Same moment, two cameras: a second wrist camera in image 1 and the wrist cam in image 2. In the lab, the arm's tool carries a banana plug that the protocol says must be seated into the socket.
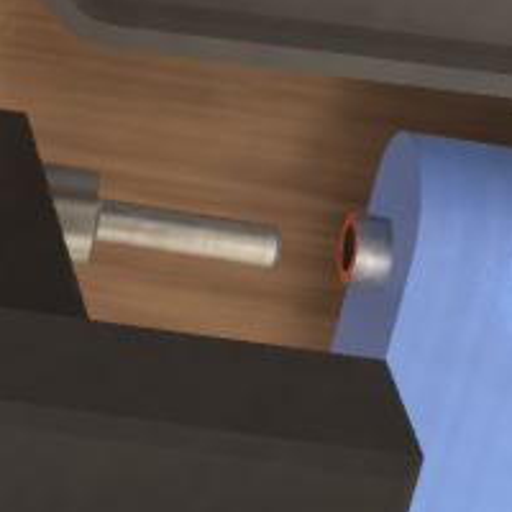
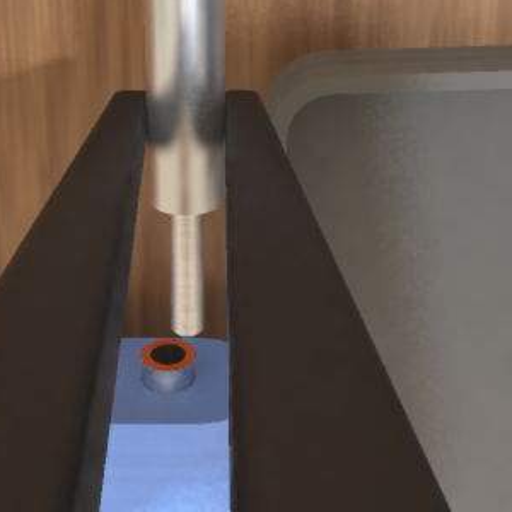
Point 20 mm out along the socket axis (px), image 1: (150, 216)
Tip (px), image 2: (187, 330)
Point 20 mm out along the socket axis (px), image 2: (166, 217)
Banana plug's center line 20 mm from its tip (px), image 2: (186, 182)
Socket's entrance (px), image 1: (348, 247)
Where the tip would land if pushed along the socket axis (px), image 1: (367, 261)
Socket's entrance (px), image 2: (168, 354)
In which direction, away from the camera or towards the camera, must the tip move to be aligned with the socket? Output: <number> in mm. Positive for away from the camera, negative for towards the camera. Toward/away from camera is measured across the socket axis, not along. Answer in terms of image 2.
7.8
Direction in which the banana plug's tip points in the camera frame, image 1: [0.99, 0.15, -0.02]
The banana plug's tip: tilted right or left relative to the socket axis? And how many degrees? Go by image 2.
0 degrees
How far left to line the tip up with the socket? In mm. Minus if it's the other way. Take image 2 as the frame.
2.5
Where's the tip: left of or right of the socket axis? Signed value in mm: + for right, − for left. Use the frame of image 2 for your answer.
2.5
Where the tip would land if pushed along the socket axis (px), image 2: (188, 390)
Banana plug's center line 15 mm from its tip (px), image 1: (122, 222)
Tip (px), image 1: (278, 247)
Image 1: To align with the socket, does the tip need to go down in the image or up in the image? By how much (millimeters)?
1.0 mm up
